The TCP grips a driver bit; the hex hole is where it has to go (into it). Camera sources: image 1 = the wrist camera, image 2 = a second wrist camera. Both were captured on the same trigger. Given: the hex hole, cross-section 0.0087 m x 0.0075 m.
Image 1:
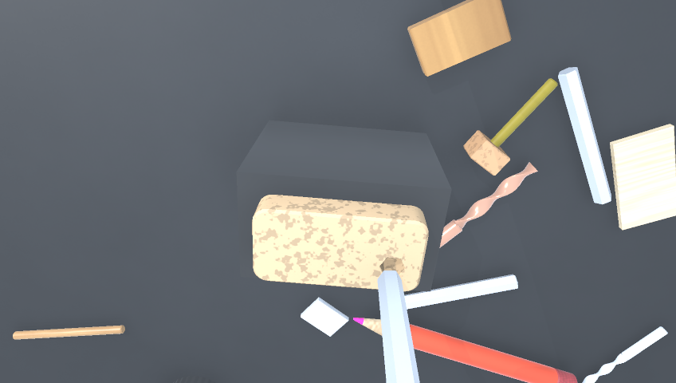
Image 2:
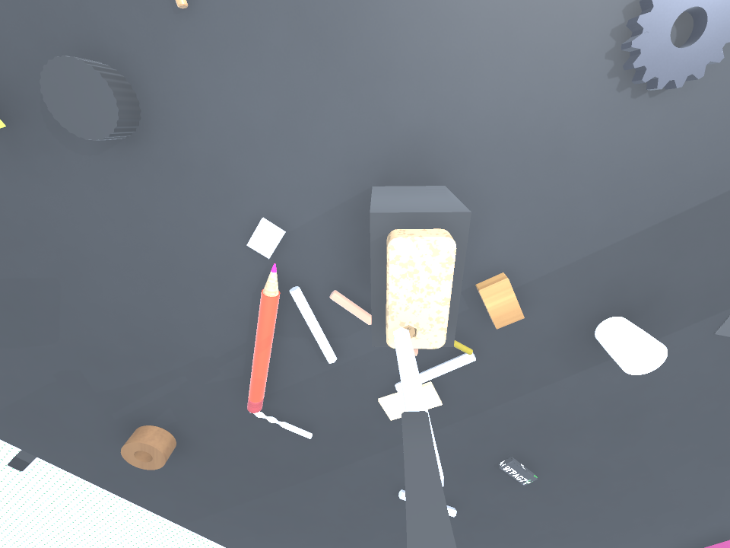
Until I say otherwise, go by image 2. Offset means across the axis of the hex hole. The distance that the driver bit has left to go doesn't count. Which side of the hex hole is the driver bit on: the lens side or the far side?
the lens side

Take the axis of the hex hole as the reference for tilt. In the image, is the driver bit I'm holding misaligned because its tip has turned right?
No

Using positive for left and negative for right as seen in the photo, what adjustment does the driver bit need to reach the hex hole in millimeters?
-3.4 mm

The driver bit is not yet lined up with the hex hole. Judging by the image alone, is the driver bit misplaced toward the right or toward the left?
Toward the left
